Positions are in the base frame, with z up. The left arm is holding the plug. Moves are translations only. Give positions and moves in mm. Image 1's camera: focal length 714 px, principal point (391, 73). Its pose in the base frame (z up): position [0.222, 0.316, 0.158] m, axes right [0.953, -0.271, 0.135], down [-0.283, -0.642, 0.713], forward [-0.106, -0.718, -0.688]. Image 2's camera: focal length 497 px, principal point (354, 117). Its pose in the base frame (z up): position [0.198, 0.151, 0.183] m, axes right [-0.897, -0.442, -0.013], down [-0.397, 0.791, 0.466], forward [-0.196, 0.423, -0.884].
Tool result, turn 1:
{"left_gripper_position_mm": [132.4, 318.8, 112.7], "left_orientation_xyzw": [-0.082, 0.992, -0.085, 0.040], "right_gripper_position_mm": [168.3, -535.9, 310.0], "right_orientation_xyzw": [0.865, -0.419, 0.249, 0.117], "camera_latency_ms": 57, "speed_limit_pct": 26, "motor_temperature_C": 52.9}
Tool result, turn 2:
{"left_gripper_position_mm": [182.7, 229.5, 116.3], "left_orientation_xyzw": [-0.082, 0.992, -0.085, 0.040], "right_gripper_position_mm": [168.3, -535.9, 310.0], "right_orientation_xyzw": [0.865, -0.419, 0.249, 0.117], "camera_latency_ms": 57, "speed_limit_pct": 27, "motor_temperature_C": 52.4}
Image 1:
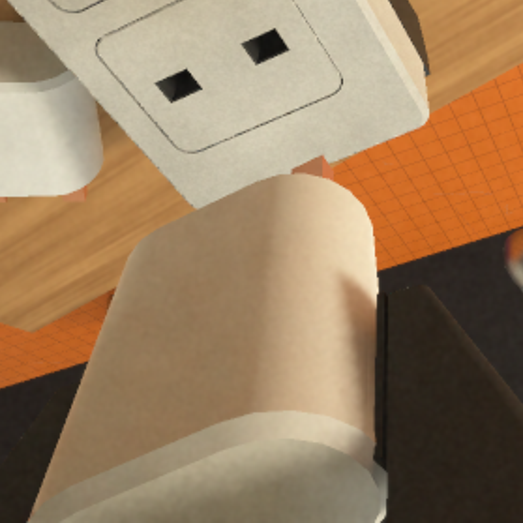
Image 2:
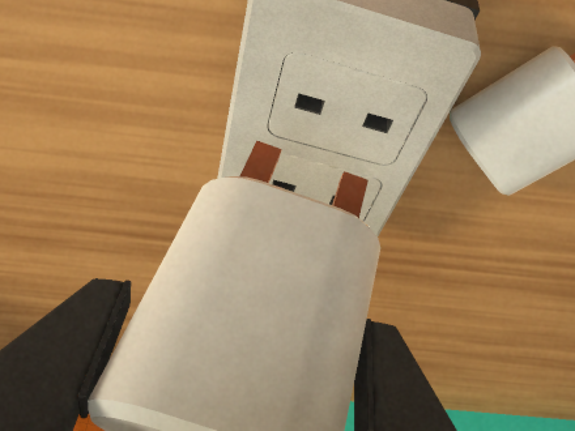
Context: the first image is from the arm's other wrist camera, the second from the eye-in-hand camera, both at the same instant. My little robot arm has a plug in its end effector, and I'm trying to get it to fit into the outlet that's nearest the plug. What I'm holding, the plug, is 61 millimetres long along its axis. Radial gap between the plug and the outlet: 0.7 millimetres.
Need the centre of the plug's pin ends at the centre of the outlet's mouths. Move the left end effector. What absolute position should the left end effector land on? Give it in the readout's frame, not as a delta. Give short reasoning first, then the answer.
Now at [182.7, 229.5, 116.3]
Move by [-8.0, 1.0, -34.9]
x: 182.7 - 8.0 = 174.7
y: 229.5 + 1.0 = 230.5
z: 116.3 - 34.9 = 81.4
=> [174.7, 230.5, 81.4]
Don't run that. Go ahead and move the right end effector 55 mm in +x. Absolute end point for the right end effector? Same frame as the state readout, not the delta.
[223.3, -535.9, 310.0]
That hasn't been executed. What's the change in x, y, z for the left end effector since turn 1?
[50.3, -89.3, 3.6]
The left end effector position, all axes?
[182.7, 229.5, 116.3]
